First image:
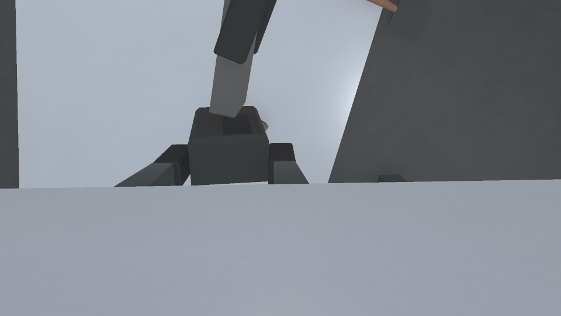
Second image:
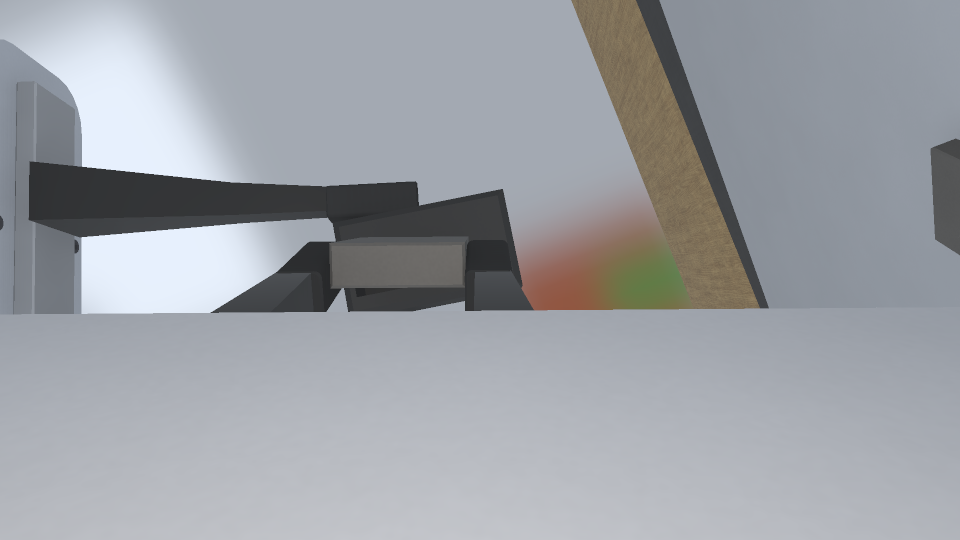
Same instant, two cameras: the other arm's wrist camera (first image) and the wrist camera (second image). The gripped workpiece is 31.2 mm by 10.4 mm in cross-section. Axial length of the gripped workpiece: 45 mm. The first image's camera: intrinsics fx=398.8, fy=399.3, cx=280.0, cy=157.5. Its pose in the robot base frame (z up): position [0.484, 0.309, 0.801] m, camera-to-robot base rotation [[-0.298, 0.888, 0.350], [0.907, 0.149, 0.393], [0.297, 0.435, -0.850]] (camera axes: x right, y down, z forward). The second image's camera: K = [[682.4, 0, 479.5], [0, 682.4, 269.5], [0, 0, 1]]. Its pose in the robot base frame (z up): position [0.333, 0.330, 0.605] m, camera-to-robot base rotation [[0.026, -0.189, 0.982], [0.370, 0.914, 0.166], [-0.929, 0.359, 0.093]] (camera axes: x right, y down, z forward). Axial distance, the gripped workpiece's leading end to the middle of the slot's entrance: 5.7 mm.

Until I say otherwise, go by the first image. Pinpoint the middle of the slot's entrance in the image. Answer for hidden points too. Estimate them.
(235, 123)
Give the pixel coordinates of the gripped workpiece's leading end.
(228, 107)
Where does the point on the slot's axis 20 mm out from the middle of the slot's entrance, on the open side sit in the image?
(233, 75)
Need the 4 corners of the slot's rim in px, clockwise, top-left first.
(221, 114), (246, 113), (252, 133), (222, 134)
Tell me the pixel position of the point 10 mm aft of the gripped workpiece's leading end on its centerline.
(232, 84)
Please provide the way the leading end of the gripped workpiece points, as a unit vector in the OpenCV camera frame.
[-0.19, 0.92, 0.33]
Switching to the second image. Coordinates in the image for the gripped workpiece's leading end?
(415, 254)
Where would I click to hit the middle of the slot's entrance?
(405, 268)
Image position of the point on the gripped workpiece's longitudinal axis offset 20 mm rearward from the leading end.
(408, 258)
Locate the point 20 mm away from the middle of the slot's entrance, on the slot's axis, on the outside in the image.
(396, 259)
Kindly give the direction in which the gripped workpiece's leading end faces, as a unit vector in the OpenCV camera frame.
[0.00, -0.08, 1.00]
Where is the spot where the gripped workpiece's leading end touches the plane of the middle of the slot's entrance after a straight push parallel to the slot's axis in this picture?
(417, 257)
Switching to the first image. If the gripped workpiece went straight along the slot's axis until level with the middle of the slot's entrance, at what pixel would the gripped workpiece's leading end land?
(229, 120)
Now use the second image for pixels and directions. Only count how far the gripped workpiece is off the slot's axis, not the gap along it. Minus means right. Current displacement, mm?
-3.6 mm
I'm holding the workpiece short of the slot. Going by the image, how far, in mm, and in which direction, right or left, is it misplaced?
3.6 mm, right
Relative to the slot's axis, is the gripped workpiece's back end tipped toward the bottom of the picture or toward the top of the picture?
Down
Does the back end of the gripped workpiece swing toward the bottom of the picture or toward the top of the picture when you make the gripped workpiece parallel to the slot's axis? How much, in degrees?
Up, 11 degrees
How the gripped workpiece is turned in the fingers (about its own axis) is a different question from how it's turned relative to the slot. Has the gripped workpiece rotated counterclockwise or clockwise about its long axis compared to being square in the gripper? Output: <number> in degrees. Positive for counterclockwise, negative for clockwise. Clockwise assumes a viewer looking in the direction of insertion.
0
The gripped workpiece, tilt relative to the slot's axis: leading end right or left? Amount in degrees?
Left, 1 degree
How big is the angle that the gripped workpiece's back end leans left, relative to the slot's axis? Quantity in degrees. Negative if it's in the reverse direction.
-1
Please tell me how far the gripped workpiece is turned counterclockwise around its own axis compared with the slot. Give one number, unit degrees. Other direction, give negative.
-11
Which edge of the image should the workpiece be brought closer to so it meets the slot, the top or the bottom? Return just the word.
bottom
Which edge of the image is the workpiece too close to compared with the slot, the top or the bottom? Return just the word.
top
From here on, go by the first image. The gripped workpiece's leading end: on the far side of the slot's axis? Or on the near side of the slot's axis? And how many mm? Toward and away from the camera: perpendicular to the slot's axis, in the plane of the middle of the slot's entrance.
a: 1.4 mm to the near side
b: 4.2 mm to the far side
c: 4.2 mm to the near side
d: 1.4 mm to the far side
b
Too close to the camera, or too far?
Too far.
